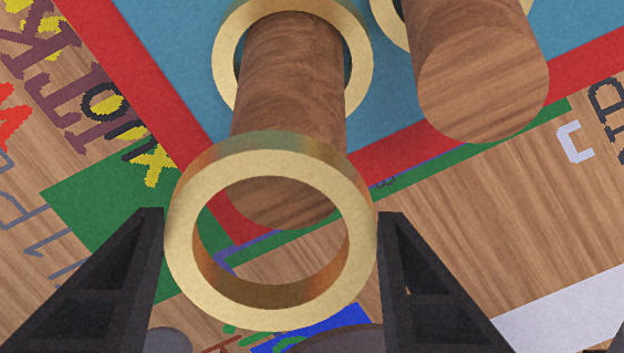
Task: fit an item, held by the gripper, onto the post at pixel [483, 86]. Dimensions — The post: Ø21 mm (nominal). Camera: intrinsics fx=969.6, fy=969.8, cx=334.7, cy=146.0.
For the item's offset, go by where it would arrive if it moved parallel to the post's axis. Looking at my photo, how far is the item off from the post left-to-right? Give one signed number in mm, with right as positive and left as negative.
-35.7 mm
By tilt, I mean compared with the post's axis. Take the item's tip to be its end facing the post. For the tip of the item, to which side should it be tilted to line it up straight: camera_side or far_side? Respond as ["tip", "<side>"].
["tip", "camera_side"]
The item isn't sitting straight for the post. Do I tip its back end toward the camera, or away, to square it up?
Away
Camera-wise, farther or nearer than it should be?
Farther
